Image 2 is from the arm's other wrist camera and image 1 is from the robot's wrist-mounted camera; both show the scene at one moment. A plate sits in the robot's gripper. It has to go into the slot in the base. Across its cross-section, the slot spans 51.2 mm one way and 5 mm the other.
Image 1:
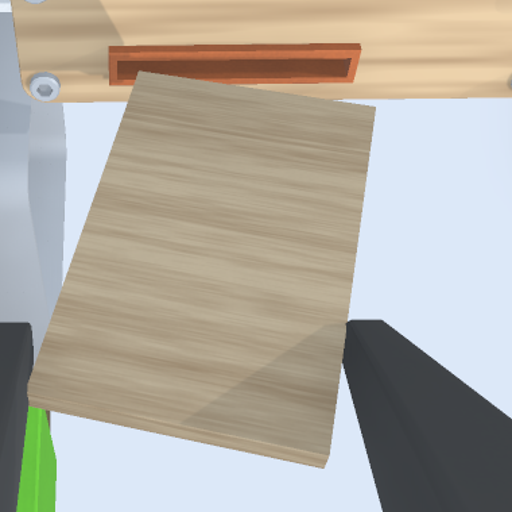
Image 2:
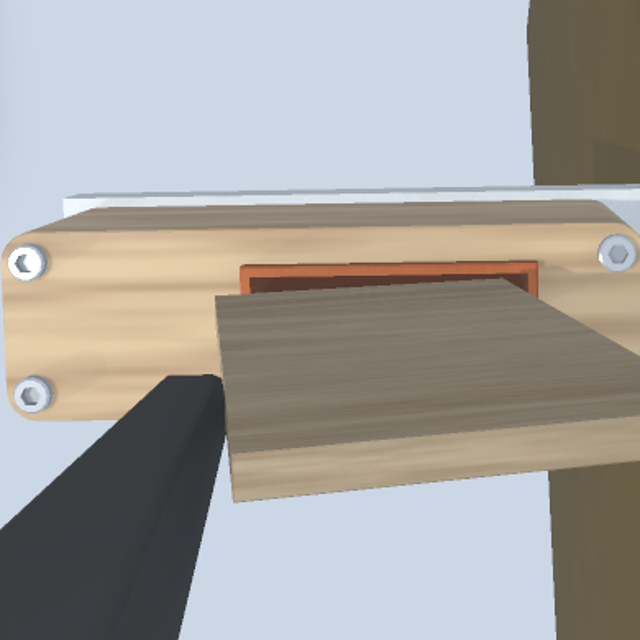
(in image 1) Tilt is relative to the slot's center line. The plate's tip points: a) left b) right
b
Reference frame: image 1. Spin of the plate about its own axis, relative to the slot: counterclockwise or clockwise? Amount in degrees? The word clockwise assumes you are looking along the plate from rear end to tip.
0.0°
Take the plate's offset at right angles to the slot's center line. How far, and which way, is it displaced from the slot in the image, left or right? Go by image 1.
3.8 mm right
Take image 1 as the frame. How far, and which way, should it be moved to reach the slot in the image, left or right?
3.8 mm left
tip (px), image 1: (254,96)
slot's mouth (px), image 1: (232,69)
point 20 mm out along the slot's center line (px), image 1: (239,131)
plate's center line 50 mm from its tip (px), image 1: (210,275)
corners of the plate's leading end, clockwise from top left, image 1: (139,70), (376,106), (371,123), (138,87)
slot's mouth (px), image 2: (388,288)
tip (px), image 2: (363,299)
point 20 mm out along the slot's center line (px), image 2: (381,313)
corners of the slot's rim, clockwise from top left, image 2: (249,277), (528,273), (528,300), (250,304)
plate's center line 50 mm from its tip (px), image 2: (423,370)
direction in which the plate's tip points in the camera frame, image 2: [-0.22, -0.04, 0.97]
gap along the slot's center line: 9.2 mm
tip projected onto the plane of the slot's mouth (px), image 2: (367,289)
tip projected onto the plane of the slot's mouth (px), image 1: (250,68)
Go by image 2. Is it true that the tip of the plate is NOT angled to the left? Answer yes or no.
no
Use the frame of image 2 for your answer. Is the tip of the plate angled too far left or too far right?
Too far left
